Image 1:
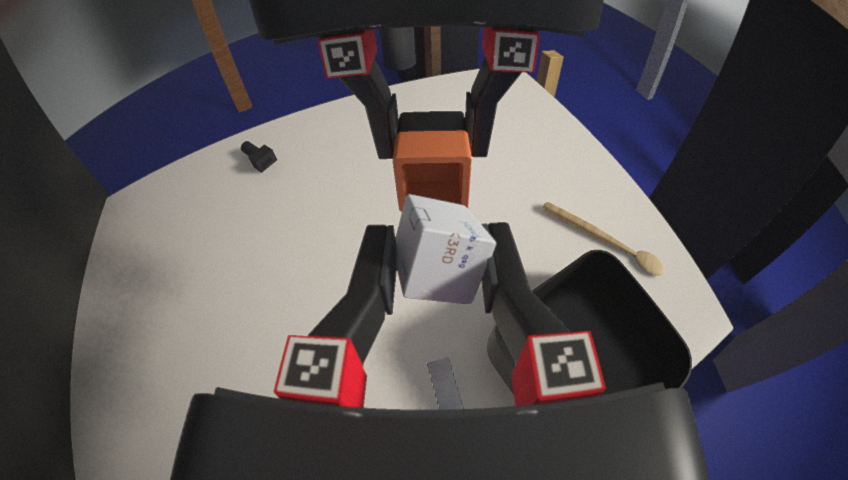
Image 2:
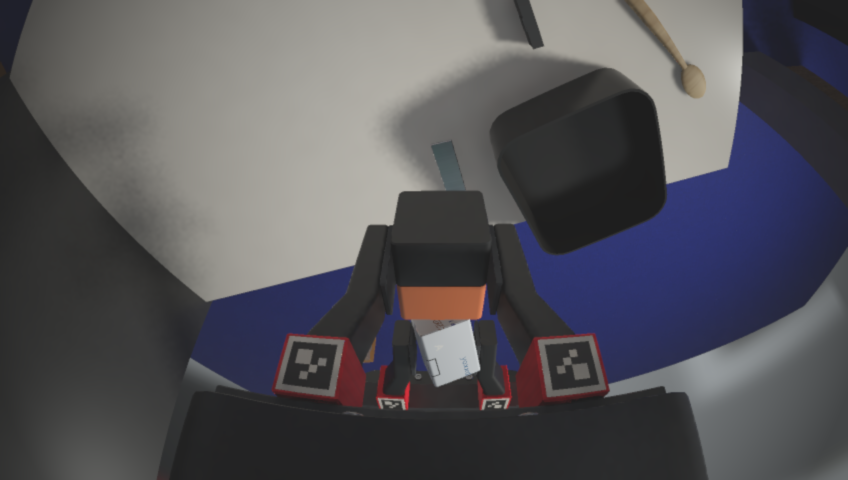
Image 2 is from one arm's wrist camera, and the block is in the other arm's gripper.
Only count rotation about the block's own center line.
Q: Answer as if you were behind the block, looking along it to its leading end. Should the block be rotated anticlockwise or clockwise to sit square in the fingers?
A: anticlockwise
